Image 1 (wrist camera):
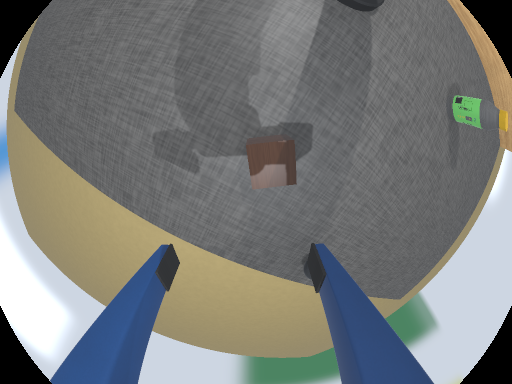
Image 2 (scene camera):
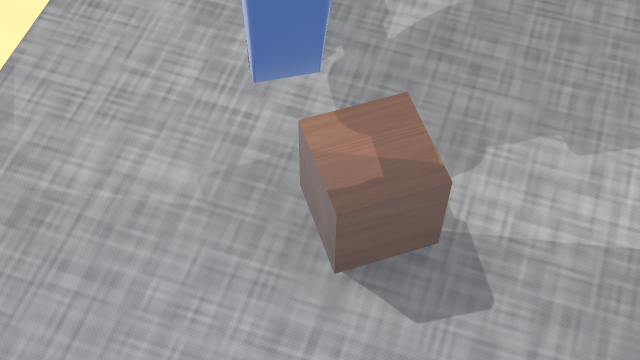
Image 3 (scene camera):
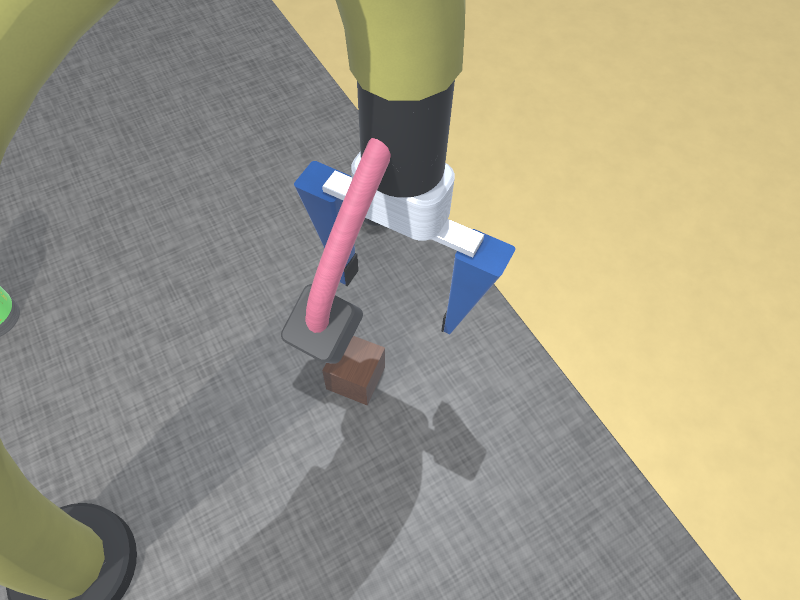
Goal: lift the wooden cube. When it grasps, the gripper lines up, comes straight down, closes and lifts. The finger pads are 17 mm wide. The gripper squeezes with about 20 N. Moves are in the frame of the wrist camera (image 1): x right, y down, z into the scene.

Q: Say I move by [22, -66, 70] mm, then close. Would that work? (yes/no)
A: yes
